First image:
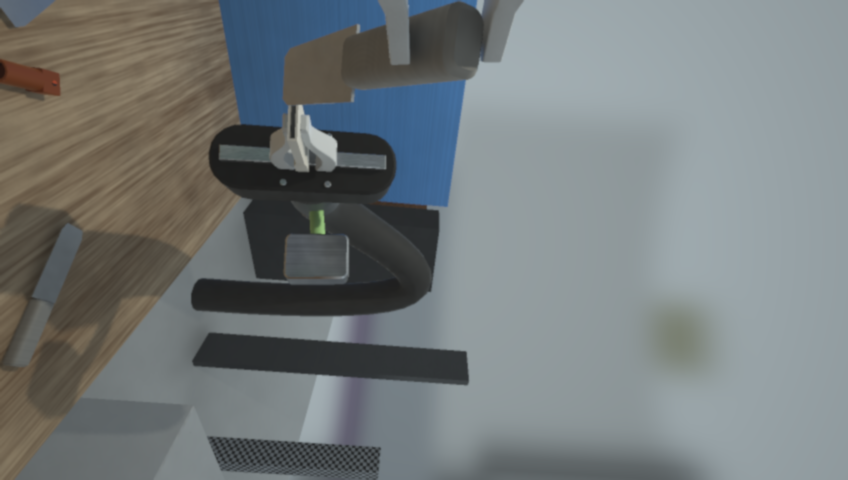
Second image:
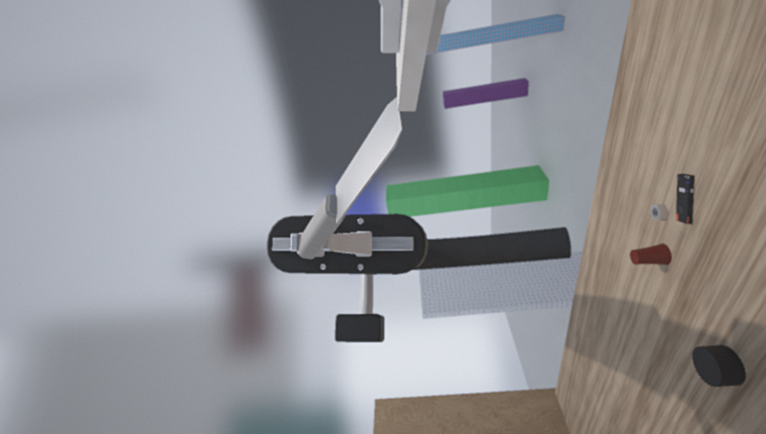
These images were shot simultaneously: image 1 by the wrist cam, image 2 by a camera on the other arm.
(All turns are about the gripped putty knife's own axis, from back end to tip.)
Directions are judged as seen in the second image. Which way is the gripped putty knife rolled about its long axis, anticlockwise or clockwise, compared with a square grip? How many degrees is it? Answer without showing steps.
11° anticlockwise
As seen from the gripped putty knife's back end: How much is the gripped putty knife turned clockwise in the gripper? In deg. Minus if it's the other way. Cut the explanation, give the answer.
11
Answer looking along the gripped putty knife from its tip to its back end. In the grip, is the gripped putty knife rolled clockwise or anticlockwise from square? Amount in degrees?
11° anticlockwise
